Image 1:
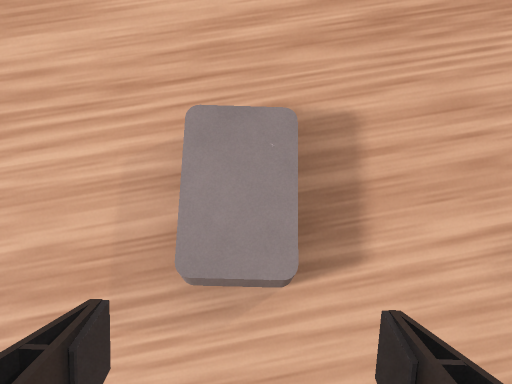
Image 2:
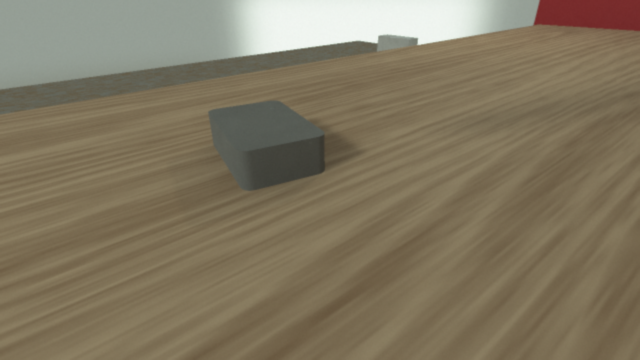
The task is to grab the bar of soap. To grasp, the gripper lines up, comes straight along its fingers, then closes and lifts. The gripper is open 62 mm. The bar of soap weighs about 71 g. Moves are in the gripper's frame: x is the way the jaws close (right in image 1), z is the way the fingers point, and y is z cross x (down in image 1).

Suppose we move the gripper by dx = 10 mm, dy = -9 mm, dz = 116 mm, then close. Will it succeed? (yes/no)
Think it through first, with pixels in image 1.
Open fingertips: (203, 194) and (339, 200)
Their height above the table: 9 mm
Way in: a finger hits the bar of soap at (189, 223).
Answer: no

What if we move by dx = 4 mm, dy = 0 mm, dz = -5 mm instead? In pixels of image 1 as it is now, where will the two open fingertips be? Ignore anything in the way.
(121, 345) and (400, 356)

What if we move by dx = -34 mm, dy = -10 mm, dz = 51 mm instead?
(49, 227) and (240, 235)
